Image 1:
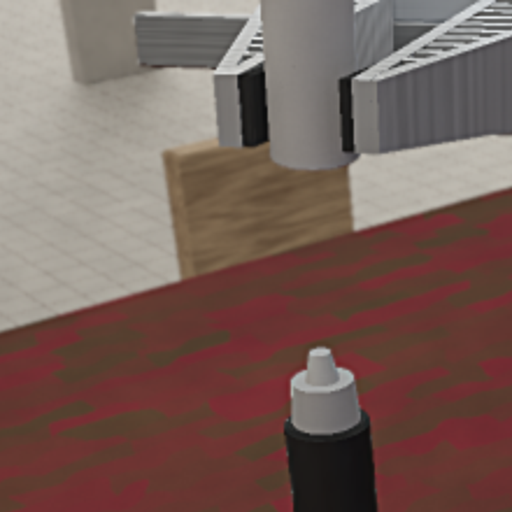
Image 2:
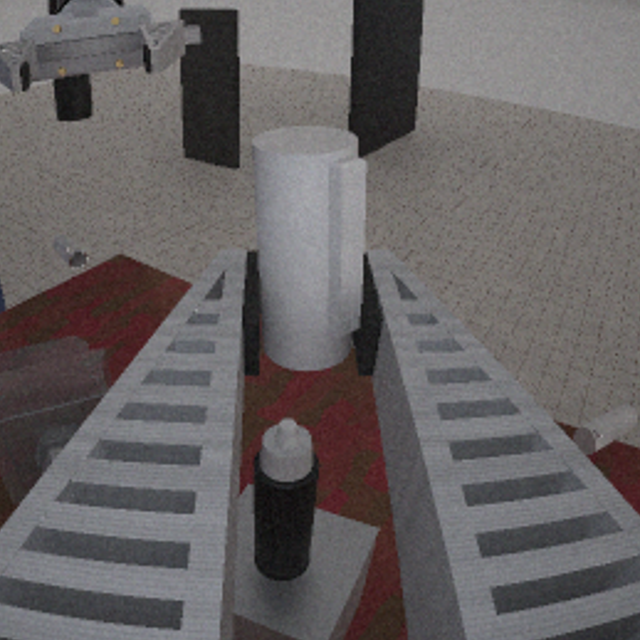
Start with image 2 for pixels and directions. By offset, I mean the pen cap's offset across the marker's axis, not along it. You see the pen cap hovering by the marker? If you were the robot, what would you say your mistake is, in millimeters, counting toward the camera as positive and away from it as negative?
+10.9 mm
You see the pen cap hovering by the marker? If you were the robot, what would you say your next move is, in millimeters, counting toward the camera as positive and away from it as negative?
-10.9 mm
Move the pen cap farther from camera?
Yes
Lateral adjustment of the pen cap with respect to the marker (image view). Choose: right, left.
Left
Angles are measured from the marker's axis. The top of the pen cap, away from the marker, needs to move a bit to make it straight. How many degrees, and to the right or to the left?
3° to the right
